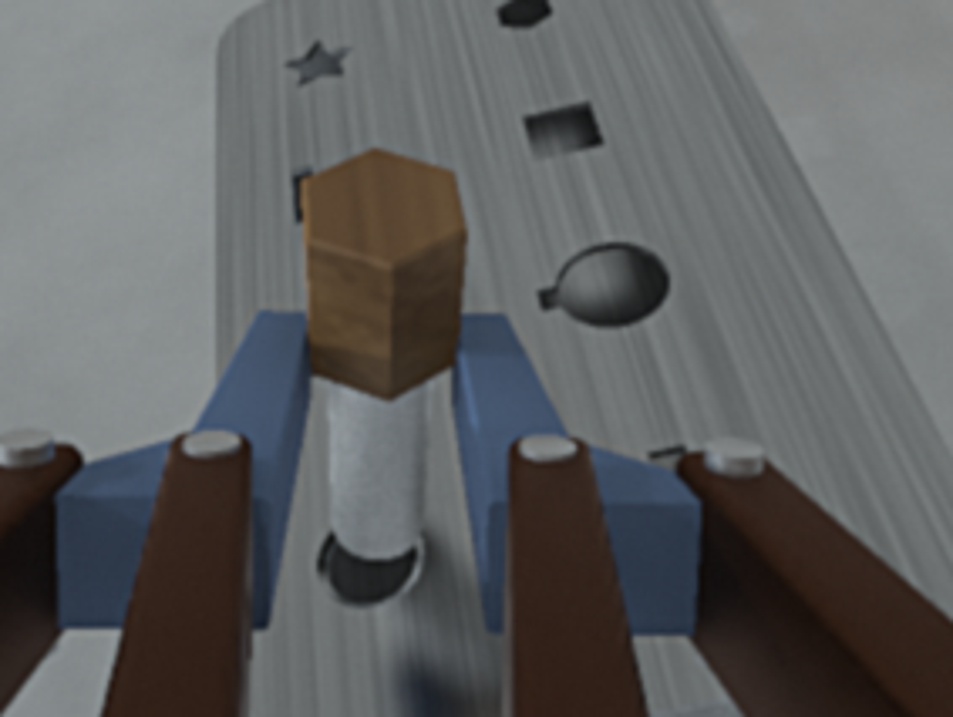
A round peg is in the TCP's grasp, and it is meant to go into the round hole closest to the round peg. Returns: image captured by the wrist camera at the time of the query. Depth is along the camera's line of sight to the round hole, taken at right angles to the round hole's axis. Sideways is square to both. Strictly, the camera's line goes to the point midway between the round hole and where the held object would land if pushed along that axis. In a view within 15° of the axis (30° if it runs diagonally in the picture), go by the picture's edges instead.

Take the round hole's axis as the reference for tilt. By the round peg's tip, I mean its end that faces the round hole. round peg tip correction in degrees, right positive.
13

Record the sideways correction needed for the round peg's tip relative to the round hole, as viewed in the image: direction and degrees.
Right, 13°

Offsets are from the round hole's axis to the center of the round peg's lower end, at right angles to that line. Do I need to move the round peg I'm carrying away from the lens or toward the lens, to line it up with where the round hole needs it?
I need to move it toward the lens.

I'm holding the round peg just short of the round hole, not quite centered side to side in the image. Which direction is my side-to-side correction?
Leftward.
